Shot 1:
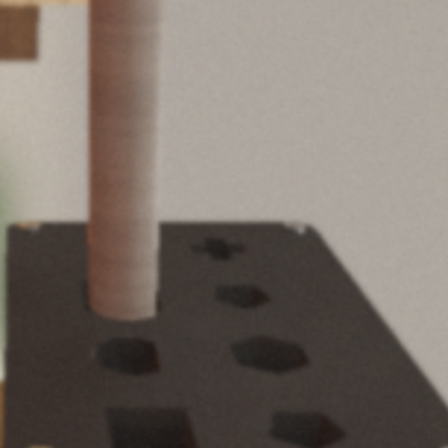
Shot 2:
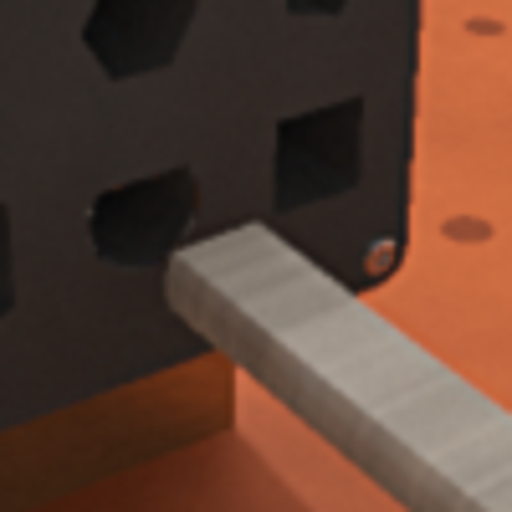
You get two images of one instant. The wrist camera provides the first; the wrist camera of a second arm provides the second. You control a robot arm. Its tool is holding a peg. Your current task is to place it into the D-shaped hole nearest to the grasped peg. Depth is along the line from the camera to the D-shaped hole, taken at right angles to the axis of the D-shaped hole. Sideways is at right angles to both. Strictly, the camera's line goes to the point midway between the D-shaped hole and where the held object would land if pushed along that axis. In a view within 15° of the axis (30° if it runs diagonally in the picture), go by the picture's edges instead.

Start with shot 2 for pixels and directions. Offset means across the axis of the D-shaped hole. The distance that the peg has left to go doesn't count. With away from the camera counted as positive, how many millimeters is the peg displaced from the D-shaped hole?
3 mm
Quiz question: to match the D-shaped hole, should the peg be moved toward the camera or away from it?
Toward it
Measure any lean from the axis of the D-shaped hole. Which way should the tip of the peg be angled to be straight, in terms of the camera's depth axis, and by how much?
Away from the camera, 3.0°
